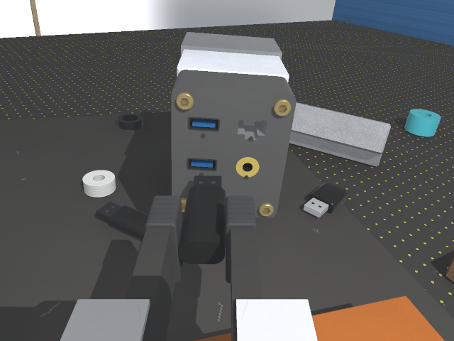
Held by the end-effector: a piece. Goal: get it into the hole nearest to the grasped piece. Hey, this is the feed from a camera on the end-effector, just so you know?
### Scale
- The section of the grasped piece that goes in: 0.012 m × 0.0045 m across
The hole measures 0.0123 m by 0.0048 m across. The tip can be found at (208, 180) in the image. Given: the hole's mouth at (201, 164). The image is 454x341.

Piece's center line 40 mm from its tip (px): (202, 240)
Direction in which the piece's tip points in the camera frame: [0.00, -0.50, 0.87]
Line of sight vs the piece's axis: 31 deg
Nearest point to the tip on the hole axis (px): (201, 169)
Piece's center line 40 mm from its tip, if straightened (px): (204, 241)
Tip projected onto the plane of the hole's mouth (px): (208, 174)
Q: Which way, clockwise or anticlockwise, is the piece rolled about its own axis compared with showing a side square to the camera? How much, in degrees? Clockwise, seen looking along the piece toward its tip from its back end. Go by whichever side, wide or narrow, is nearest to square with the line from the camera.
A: Anticlockwise, 6 deg
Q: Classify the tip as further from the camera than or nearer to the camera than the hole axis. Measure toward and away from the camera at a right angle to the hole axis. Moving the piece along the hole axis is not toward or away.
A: Further
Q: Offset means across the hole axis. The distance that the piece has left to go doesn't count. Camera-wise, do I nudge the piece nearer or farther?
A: nearer
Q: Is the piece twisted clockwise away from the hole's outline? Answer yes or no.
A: No
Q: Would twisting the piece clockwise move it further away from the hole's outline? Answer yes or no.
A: No
